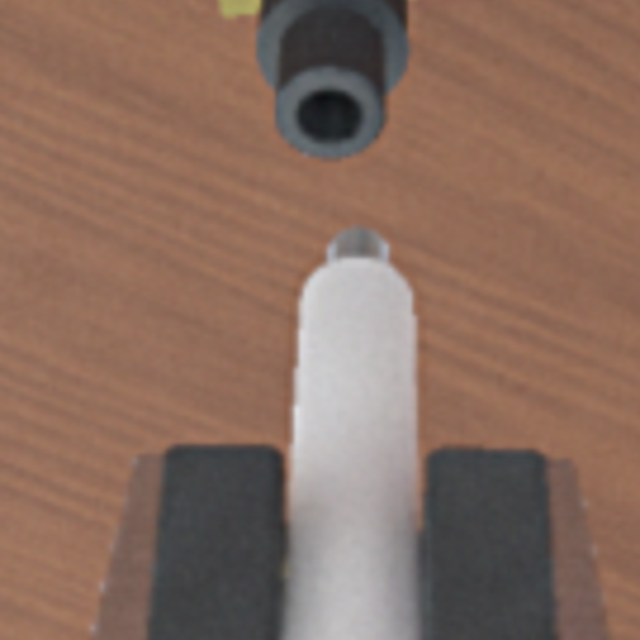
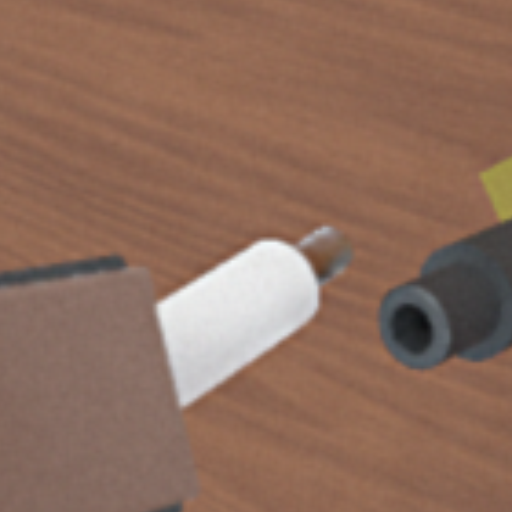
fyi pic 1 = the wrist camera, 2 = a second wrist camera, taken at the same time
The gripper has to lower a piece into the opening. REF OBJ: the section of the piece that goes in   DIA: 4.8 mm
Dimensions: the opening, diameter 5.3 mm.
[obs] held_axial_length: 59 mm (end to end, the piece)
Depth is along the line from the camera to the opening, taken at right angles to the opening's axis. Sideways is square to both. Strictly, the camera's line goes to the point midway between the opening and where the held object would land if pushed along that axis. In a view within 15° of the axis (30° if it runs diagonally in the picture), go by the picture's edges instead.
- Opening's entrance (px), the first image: x=329, y=117
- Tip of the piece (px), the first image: x=358, y=250
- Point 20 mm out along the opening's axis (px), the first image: x=324, y=275
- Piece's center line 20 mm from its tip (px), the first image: x=356, y=385
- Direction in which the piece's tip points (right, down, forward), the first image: [0.02, -0.57, 0.82]
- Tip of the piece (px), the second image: x=334, y=247
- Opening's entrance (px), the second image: x=410, y=328
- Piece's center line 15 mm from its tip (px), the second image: x=240, y=310
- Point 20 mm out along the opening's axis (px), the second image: x=277, y=389
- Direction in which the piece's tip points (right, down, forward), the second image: [0.65, -0.24, 0.72]
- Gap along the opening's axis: 4.4 mm
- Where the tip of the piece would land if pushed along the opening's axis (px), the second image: x=362, y=237
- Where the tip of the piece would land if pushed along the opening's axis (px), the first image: x=358, y=217

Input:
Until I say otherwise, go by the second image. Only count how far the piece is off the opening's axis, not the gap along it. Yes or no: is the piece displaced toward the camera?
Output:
No

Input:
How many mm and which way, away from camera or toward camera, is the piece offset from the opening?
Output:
1.4 mm away from the camera.

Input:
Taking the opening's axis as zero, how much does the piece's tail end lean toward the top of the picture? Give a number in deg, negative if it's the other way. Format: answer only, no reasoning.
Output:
-10

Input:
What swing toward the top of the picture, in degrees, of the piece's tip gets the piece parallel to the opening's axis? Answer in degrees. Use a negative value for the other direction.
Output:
-10

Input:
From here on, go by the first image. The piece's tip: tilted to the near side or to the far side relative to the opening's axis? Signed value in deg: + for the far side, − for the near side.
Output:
10

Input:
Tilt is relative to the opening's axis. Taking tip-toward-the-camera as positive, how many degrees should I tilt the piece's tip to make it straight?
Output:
10 degrees
